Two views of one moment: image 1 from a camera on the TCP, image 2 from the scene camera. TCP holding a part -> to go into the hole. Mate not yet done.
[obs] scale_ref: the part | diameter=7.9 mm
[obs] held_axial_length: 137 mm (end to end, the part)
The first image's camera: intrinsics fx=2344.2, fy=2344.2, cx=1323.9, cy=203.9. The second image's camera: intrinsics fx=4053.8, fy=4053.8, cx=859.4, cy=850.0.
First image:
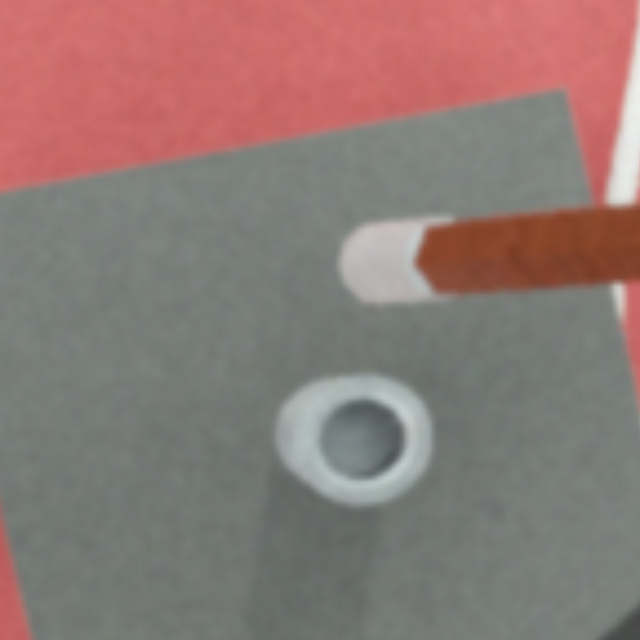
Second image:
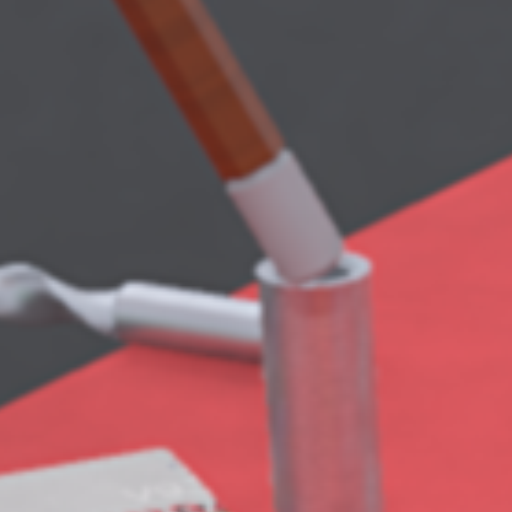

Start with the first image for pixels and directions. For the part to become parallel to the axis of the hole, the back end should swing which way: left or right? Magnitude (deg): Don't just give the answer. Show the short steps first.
Leading end at [372, 264]
30 mm back along its center line: [549, 249]
If it were straight, that would be at [395, 246]
The difference has a component of 156.7 px right
At about 11.85 px/mm, that's 156.7 / 11.85 = 13.2 mm
Its back end leans asin(13.2 / 30) = 26° that way, so its leading end points left
Final answer: 26 degrees left
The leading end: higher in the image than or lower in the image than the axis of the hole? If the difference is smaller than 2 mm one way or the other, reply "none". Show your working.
Leading end at [372, 264], hole at [363, 439]
Gap along the axis ≈ 5.6 mm
Pushed straight in, it lands at [369, 267]
Its miss has a component of 172.8 px up in the image
Scale that way ≈ 9.94 px/mm
Offset = 172.8 / 9.94 = 17.4 mm
Final answer: higher
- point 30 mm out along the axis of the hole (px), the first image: [385, 445]
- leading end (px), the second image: [317, 269]
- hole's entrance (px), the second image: [313, 268]
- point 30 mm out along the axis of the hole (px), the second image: [297, 7]
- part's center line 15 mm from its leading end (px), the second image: [248, 153]
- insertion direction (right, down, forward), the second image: [0.00, 0.89, 0.45]
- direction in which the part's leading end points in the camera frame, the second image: [0.43, 0.77, 0.47]
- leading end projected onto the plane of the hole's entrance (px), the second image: [320, 318]
